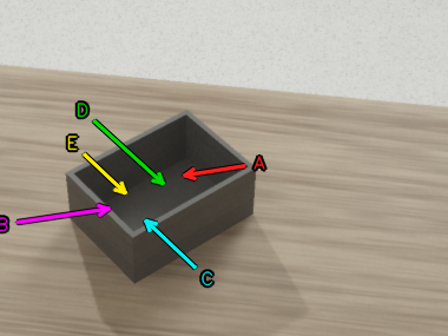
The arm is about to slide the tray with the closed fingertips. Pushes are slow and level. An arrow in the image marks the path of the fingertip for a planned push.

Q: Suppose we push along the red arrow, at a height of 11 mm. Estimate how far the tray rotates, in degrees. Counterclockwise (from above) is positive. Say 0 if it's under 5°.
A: 15
